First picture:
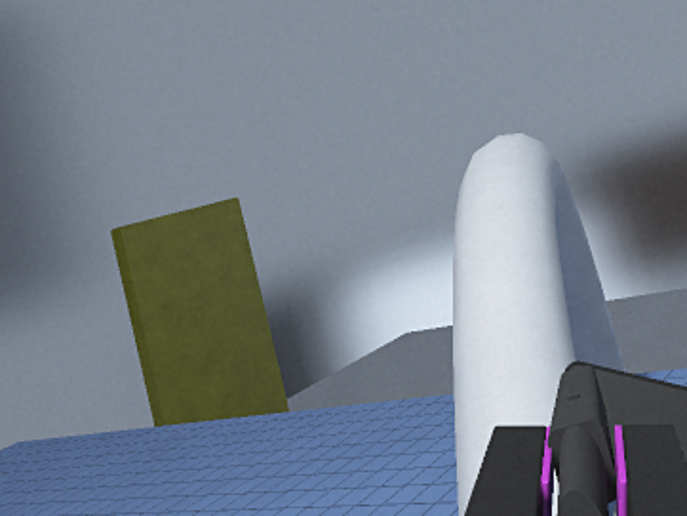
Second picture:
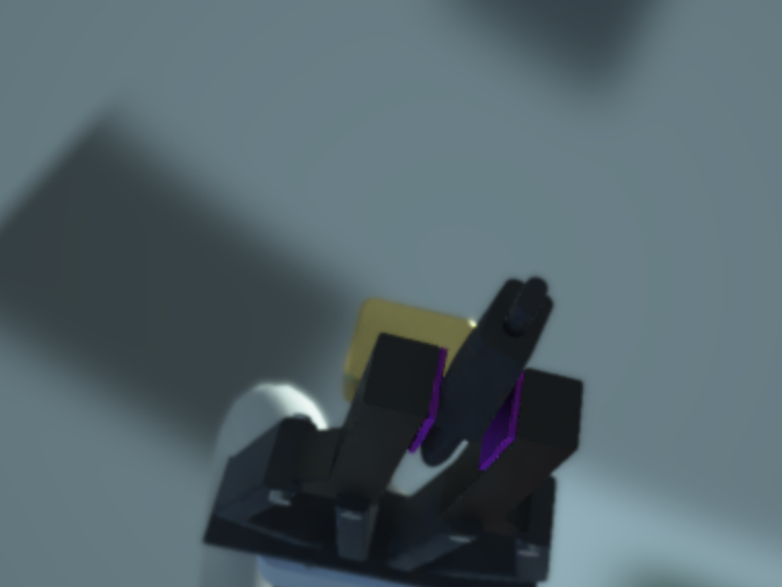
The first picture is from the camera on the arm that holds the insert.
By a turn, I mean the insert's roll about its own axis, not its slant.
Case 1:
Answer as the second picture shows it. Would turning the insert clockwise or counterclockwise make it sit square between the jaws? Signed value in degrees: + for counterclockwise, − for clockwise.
16
